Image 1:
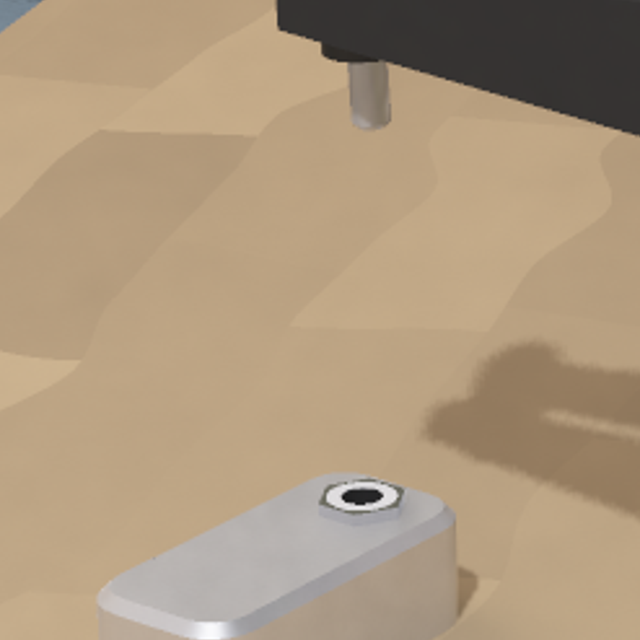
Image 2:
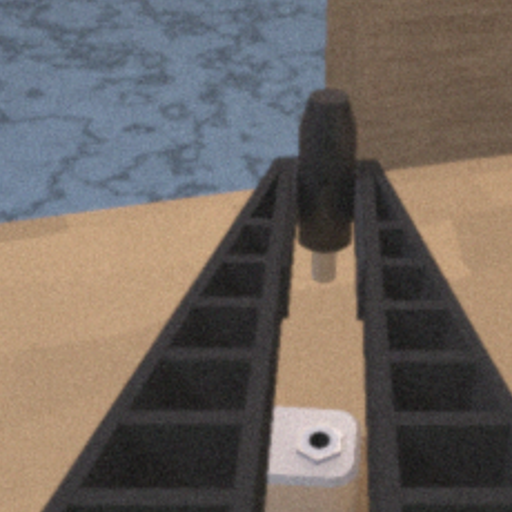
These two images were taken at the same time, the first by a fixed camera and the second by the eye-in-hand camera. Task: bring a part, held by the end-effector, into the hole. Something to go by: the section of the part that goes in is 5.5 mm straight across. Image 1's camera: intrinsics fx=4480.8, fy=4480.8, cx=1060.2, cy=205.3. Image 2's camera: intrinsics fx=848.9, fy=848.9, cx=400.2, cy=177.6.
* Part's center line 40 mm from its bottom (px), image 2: [328, 118]
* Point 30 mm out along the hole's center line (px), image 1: [357, 301]
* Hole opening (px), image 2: [319, 440]
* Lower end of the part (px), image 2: [323, 279]
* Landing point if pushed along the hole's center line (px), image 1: [380, 501]
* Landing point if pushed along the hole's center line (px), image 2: [318, 450]
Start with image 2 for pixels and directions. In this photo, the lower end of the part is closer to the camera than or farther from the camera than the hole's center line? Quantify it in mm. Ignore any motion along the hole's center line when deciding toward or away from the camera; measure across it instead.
Closer, 3.2 mm
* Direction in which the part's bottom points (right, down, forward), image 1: [0.02, 0.95, 0.32]
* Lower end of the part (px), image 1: [372, 126]
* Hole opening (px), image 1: [361, 496]
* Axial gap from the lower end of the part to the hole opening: 56.8 mm
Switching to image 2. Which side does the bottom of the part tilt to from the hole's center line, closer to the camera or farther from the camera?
Closer
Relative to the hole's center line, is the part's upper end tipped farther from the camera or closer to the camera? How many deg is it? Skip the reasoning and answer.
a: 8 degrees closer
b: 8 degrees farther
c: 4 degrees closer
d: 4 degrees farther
d
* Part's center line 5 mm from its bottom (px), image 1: [369, 91]
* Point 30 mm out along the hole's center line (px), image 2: [322, 356]
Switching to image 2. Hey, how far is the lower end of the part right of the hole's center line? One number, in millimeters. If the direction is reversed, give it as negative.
-0.1
